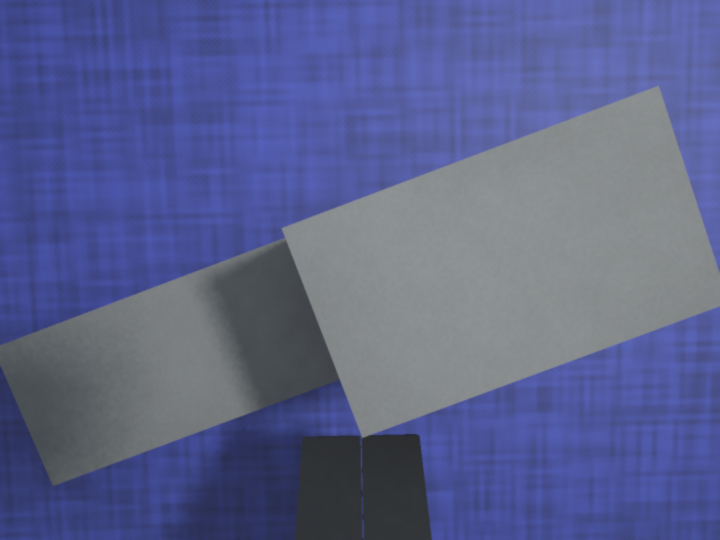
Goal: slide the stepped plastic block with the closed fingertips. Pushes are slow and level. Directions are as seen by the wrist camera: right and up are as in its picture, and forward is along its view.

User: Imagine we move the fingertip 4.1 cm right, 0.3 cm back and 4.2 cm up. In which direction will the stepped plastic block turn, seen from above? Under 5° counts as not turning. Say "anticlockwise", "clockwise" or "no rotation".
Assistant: anticlockwise

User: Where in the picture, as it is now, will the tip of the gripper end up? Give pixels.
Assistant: [549, 276]

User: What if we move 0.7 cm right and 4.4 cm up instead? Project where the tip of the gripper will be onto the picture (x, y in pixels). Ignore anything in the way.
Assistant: [393, 269]

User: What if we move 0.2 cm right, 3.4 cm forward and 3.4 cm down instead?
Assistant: [368, 536]

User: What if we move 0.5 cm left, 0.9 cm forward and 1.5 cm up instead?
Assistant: [341, 388]
